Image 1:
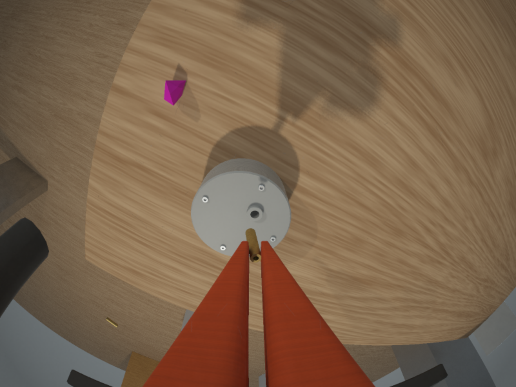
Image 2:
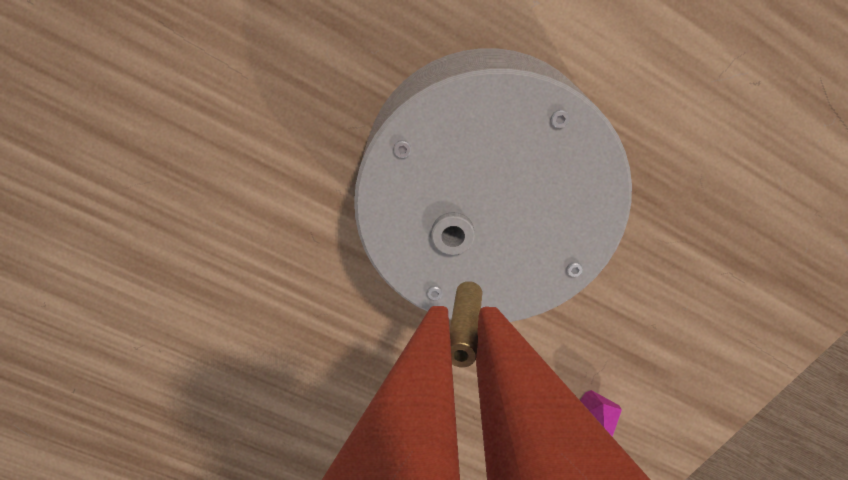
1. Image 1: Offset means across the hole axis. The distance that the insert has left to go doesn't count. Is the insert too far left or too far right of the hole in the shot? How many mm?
Left, 3.0 mm
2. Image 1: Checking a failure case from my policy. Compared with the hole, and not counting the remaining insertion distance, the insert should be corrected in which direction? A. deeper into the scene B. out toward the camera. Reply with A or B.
A
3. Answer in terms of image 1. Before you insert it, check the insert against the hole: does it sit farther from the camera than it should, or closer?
Closer
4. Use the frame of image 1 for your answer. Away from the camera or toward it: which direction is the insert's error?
Toward the camera.
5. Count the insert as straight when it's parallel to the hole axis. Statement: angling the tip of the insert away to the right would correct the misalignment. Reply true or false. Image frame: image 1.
true
